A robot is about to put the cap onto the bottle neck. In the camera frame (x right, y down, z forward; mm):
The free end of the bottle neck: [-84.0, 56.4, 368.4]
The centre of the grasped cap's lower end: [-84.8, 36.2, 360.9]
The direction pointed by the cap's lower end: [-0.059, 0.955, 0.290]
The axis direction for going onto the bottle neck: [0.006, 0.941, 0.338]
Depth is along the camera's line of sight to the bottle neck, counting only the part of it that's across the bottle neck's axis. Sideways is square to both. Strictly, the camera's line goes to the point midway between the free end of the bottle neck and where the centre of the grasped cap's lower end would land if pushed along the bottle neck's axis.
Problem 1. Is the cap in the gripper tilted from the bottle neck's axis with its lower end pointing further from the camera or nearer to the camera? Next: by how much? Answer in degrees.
nearer, 2°
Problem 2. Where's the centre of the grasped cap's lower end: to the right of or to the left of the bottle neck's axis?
left
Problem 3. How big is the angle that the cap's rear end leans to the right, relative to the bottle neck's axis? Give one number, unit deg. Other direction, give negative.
4
